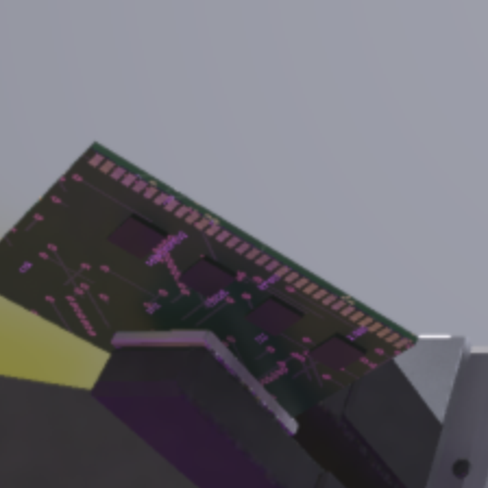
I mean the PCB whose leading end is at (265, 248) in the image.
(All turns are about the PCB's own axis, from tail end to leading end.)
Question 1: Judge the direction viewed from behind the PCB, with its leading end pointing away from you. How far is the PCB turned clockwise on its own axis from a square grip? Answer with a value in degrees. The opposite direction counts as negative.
-5
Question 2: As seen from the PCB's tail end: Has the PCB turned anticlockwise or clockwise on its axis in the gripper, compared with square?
Anticlockwise
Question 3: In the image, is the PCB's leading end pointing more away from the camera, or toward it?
Toward
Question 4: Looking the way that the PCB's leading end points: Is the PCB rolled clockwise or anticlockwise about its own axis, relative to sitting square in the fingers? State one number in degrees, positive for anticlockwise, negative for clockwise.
+5
